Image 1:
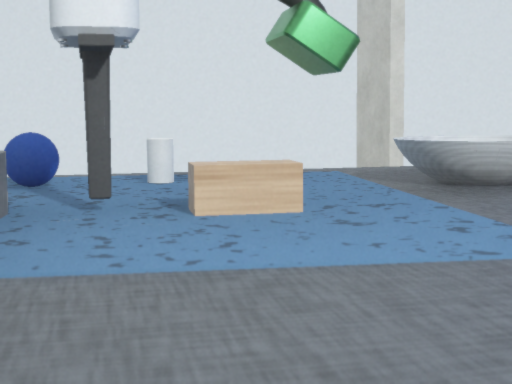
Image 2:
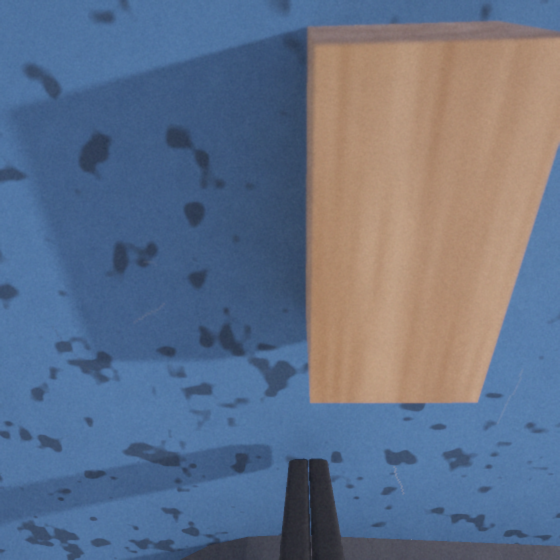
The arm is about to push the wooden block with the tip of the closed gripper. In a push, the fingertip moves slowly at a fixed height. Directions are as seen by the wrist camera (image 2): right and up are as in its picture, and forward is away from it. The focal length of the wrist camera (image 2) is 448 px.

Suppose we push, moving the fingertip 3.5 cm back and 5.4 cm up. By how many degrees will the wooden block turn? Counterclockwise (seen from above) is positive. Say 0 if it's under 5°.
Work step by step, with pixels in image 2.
The push goes from (308, 469) to (321, 287).
In image 2, it goes mostly up.
The center of mass is at (397, 225). Projected to the push's height, it's at (391, 211).
The push's line passes left of the center of mass.
Pushing up, left of the center of mass, turns it clockwise.
Answer: -8
